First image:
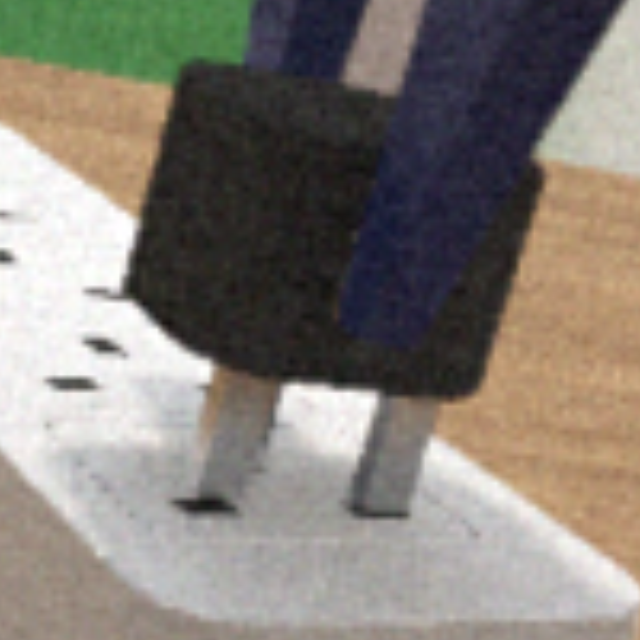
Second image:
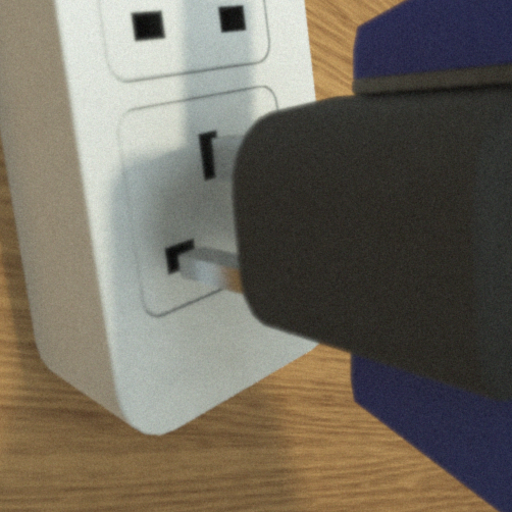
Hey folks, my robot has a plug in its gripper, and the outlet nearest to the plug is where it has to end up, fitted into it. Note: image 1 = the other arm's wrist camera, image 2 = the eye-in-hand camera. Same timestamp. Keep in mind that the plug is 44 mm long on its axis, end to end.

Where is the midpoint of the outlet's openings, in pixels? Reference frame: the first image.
[257, 479]
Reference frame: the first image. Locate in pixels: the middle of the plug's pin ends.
[261, 468]
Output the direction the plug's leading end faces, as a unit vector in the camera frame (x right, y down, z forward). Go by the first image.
[-0.27, 0.93, 0.25]
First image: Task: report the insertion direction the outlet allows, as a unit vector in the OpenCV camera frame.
[-0.19, 0.95, 0.25]
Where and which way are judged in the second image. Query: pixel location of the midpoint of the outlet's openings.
[215, 193]
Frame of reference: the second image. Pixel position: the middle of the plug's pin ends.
[222, 196]
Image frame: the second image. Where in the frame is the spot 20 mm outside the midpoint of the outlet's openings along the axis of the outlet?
[316, 200]
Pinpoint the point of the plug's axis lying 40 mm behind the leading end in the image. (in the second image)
[498, 225]
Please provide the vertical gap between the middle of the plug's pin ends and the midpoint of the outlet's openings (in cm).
0.16 cm
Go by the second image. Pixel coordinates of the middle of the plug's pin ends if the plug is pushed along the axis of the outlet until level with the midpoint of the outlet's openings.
[215, 196]
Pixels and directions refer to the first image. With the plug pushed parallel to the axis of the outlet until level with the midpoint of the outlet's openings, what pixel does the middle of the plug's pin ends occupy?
[259, 480]
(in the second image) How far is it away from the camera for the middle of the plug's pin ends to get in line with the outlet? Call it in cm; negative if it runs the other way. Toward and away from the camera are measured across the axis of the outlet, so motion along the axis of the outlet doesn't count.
-0.01
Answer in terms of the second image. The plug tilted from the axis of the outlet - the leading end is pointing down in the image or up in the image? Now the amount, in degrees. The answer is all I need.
Up, 1°
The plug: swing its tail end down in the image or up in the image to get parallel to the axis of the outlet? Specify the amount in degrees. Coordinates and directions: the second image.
Up, 1°
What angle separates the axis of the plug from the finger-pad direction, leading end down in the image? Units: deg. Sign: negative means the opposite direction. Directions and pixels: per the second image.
-1
